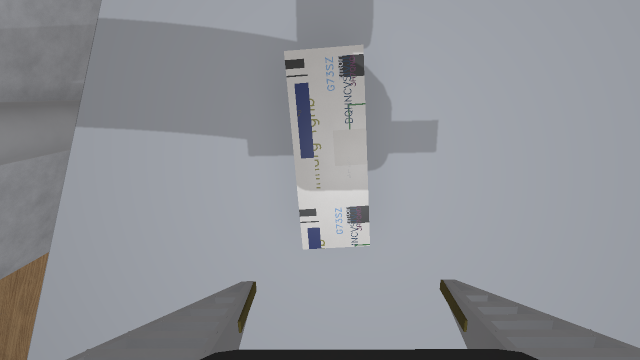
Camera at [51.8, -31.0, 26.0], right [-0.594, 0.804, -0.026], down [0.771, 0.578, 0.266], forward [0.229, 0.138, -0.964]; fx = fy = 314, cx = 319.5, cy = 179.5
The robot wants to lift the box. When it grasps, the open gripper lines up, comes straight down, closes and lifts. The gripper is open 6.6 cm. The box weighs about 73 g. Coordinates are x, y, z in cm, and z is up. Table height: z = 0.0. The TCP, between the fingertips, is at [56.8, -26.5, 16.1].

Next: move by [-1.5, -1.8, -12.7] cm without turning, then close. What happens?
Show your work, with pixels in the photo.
Open fingertips: [285, 156] and [375, 154]
Their height above the table: 3.4 cm
Way in: clear.
The fingers overlap it by 0.4 cm from their tips.
Width at the pads: 5.2 cm
Once gripped, the pads press on it head-on.
Weight: about 73 g
Center of mass: [330, 151], 0.2 cm horizontally from the middle of where it's gripped
The pads can hold that.
Answer: It's held firmly, and lifts cleanly.

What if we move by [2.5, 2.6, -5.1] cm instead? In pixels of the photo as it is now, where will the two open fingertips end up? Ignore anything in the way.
[291, 287] and [412, 286]

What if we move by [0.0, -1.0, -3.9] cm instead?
[257, 227] and [396, 225]
